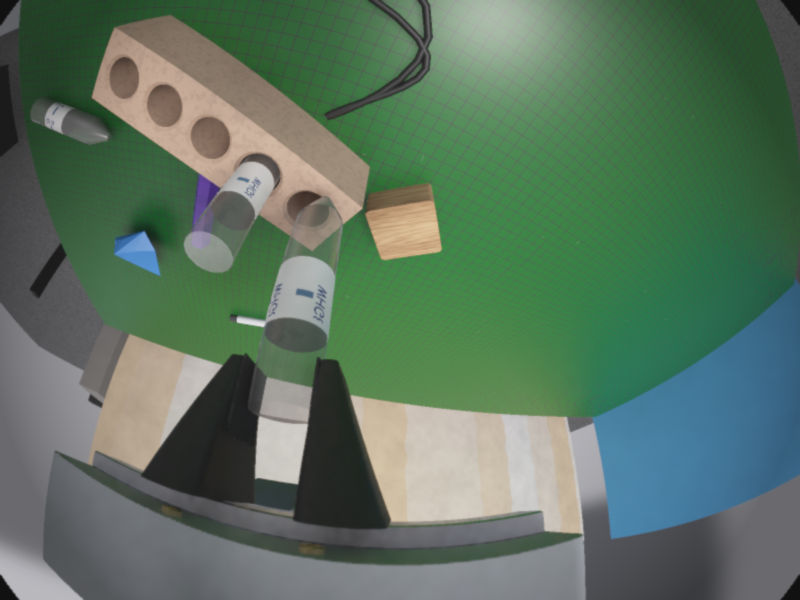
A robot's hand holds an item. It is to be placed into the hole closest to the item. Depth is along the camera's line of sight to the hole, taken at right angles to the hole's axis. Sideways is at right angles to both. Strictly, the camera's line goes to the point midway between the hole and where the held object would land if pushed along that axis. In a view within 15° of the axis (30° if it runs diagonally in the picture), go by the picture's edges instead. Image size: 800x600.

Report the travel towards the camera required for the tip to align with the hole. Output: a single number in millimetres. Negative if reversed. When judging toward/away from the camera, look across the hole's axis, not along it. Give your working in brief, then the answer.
Tip at [325, 200], hole at [307, 211]
Gap along the axis ≈ 4.0 mm
Pushed straight in, it lands at [327, 196]
Its miss has a component of 21.2 px nearer to the camera
Scale that way ≈ 1.52 px/mm
Offset = 21.2 / 1.52 = 13.9 mm
Answer: -13.9
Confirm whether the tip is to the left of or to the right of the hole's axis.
right
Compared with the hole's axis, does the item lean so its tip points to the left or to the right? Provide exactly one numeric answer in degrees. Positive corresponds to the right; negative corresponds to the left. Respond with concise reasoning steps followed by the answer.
Tip at [325, 200]
50 mm back along its center line: [308, 271]
If it were straight, that would be at [303, 271]
The difference has a component of 4.6 px to the right
At about 2.54 px/mm, that's 4.6 / 2.54 = 1.8 mm
Its rear end leans asin(1.8 / 50) = 2° that way, so its tip points to the left
Answer: -2
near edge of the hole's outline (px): [313, 194]
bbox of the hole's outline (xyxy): [285, 193, 328, 228]
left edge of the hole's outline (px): [286, 204]
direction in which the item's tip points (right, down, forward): [-0.04, -0.78, 0.62]
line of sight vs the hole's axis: 38°
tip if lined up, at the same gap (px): [305, 216]
